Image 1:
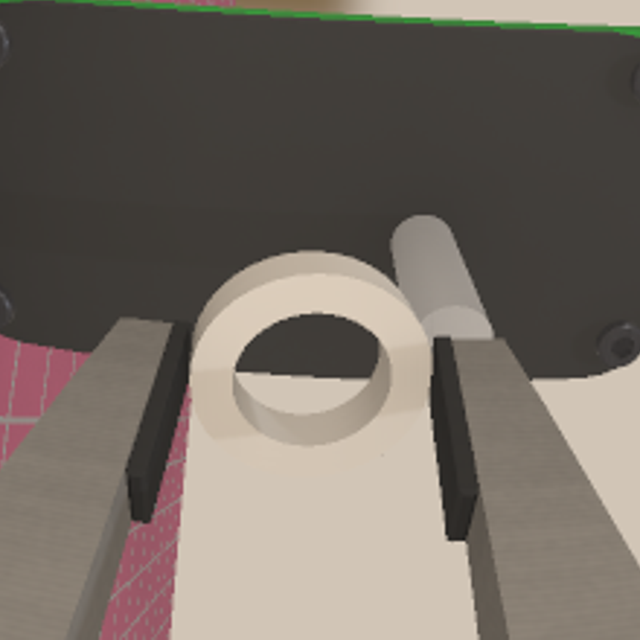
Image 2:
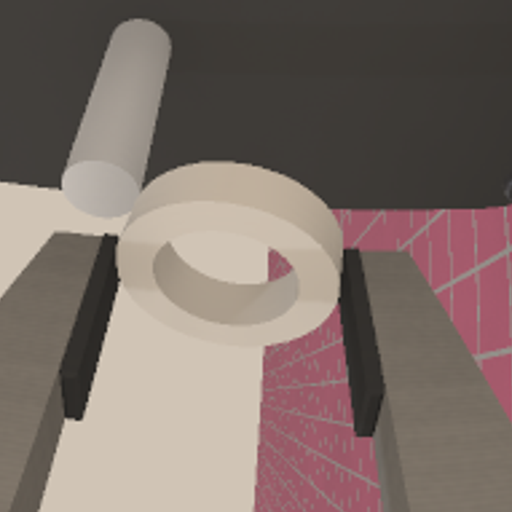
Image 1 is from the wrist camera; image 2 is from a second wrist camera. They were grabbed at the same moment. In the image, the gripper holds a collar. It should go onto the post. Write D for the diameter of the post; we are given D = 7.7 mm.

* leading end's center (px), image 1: (306, 353)
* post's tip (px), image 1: (452, 342)
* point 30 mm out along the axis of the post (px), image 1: (515, 554)
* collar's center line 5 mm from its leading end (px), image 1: (312, 381)
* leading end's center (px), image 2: (235, 239)
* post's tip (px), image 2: (100, 190)
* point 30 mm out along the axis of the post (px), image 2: (25, 464)
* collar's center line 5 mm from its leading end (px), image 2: (225, 279)
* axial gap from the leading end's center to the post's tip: 4.5 mm
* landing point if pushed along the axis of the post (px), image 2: (237, 206)
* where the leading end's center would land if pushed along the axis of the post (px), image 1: (307, 330)
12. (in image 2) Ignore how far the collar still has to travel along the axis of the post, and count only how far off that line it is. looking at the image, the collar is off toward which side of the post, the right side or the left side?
the right side
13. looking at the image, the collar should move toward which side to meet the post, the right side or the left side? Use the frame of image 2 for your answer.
the left side
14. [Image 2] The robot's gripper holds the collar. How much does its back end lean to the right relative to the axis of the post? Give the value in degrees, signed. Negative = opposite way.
-7
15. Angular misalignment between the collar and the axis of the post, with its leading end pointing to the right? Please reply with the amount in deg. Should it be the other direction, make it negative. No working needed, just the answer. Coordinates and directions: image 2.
+7
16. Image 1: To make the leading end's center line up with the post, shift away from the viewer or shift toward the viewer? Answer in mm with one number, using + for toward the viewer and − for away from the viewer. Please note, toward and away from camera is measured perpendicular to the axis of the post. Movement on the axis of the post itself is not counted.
-3.1
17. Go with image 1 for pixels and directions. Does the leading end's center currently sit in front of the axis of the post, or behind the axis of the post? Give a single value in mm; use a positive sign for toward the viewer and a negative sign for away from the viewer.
+3.1
